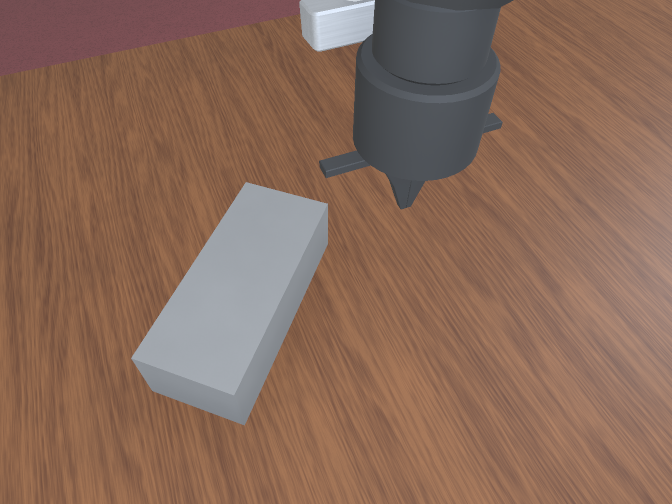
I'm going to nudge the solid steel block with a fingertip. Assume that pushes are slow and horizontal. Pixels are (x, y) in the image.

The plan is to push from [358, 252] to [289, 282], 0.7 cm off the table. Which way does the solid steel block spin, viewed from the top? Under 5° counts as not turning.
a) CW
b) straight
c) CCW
c
